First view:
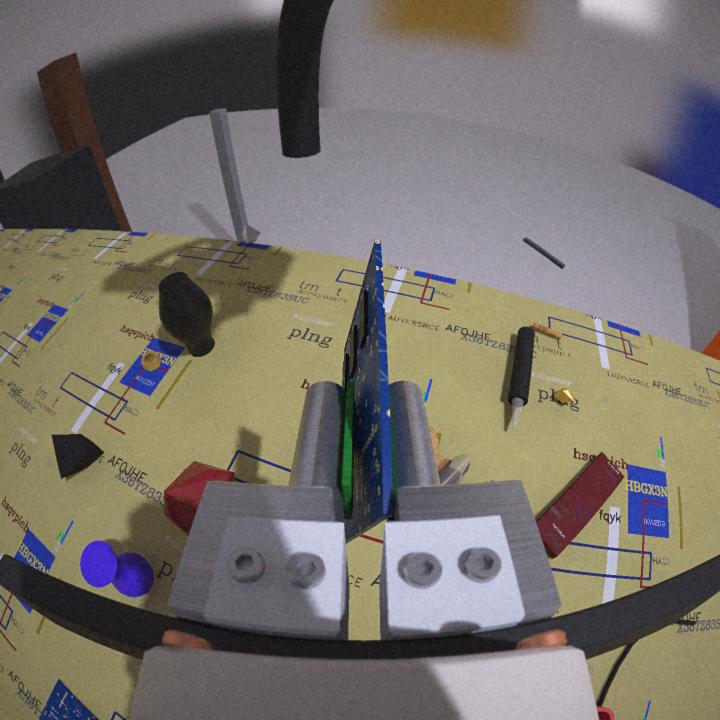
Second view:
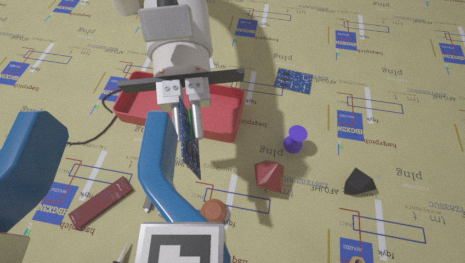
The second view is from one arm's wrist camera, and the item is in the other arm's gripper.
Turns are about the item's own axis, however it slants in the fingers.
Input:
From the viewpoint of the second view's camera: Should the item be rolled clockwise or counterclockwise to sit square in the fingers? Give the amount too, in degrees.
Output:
Clockwise, 11.9°
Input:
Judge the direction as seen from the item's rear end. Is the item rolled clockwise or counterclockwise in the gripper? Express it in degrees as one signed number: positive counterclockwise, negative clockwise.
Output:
-11.9
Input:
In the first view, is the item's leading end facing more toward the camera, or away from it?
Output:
Away
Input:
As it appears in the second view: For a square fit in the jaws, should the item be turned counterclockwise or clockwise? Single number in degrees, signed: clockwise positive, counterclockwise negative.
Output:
11.9
